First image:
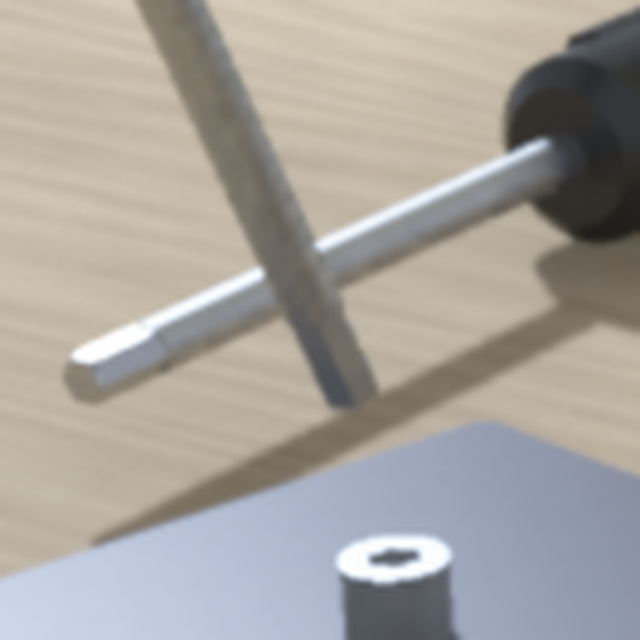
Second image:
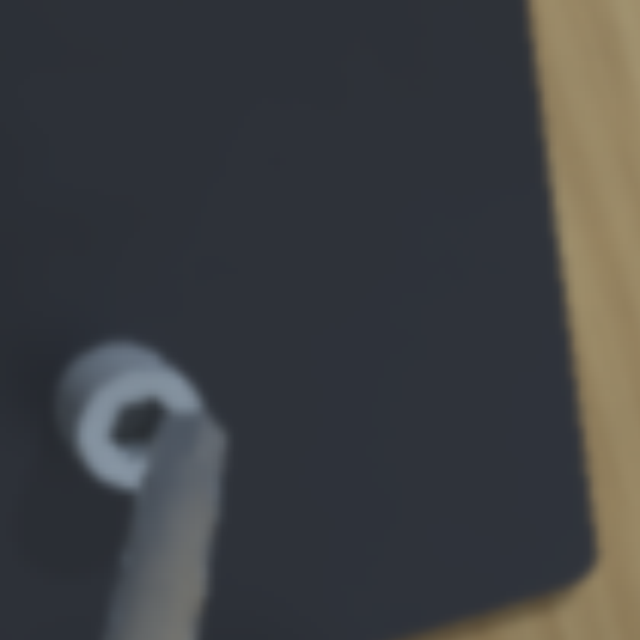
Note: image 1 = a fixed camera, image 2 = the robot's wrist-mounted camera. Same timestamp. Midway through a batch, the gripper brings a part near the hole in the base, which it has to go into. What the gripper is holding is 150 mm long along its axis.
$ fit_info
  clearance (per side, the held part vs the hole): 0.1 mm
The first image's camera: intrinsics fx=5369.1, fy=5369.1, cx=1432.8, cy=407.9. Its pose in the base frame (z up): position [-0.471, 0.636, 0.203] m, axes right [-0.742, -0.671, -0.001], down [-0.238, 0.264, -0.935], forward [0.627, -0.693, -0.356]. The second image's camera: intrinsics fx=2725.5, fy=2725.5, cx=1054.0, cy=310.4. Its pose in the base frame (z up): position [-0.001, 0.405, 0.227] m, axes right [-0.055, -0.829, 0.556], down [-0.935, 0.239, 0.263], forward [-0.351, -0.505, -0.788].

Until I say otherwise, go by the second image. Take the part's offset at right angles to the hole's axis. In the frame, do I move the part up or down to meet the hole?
down
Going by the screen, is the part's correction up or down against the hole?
The correction is down on the screen.
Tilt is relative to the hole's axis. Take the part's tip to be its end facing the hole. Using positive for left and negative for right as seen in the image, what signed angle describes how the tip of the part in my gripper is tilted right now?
-21°
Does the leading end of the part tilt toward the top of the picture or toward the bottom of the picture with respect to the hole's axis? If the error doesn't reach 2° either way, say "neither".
neither
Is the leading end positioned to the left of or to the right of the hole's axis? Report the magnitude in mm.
Left, 0.5 mm
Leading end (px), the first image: (353, 395)
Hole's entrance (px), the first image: (394, 557)
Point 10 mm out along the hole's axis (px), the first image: (386, 458)
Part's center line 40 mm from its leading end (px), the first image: (190, 45)
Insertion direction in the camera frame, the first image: [0.00, 0.93, 0.36]
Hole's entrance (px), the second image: (142, 429)
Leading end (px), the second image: (189, 439)
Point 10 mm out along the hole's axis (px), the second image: (179, 466)
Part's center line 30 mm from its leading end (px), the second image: (157, 604)
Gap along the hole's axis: 15.3 mm
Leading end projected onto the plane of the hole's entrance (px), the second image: (131, 383)
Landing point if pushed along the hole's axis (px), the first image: (365, 547)
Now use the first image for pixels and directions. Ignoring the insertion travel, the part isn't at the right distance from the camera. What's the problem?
It's too far from the camera.
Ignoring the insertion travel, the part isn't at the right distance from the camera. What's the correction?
Bring it closer to the camera.
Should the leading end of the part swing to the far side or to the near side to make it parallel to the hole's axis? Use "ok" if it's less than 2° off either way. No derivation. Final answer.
Near side
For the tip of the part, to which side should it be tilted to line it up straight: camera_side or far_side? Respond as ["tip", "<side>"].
["tip", "camera_side"]
